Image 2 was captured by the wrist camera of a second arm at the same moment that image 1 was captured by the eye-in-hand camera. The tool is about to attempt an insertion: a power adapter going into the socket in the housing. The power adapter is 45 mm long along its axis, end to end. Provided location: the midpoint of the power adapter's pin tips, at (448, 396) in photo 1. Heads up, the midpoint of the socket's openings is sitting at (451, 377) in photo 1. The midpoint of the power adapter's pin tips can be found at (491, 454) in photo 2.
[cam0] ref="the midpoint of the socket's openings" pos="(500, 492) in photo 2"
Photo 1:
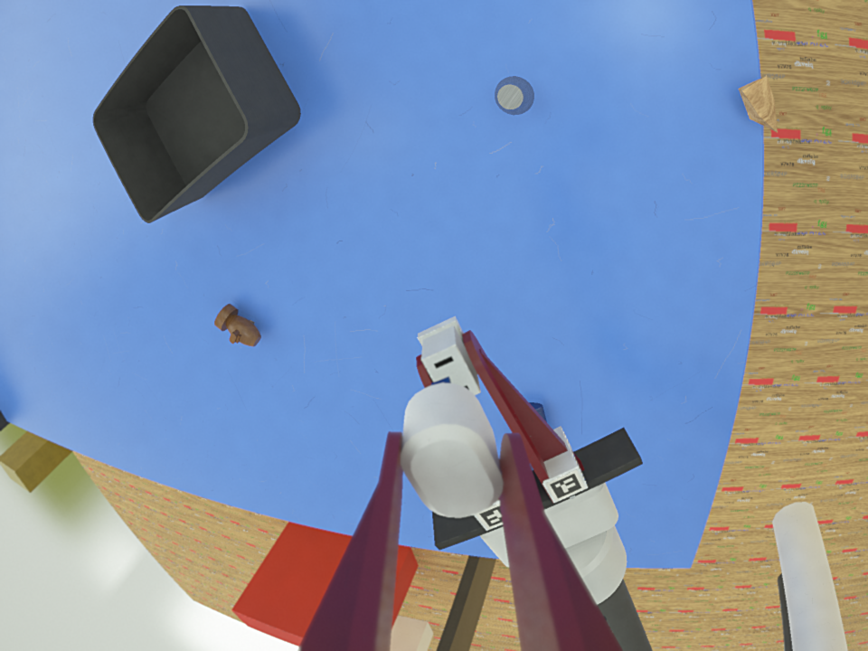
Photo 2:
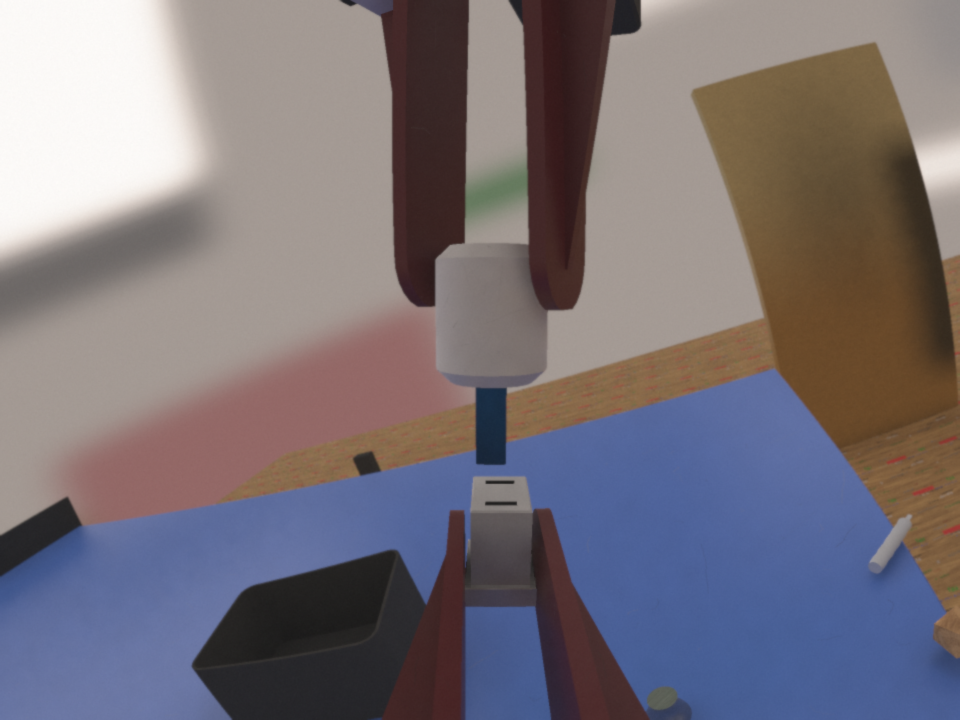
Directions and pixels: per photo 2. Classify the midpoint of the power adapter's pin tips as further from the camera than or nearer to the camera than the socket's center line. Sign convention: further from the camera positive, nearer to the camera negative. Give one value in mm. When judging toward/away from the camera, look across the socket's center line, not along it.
-1.6
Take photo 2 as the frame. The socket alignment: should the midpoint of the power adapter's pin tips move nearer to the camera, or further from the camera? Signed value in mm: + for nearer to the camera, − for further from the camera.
-1.6
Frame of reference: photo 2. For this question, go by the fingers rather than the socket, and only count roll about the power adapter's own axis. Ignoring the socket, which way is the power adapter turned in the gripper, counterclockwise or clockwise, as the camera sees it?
It's turned counterclockwise in the gripper.
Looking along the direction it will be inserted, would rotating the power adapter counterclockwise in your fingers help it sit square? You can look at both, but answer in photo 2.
No
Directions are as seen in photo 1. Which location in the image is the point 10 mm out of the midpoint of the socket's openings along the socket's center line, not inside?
(452, 390)
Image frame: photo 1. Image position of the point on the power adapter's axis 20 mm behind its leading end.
(450, 428)
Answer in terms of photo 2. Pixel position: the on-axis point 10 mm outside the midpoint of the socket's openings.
(501, 451)
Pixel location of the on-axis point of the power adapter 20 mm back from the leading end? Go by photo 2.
(492, 365)
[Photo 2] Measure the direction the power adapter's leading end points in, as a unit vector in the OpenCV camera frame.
[0.00, 0.99, 0.15]
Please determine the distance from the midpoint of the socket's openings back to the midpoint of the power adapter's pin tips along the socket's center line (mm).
9.7
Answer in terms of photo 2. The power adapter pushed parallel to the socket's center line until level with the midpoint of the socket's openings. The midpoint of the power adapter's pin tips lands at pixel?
(491, 494)
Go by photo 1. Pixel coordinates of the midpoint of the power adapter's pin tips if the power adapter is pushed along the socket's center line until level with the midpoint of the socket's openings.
(448, 382)
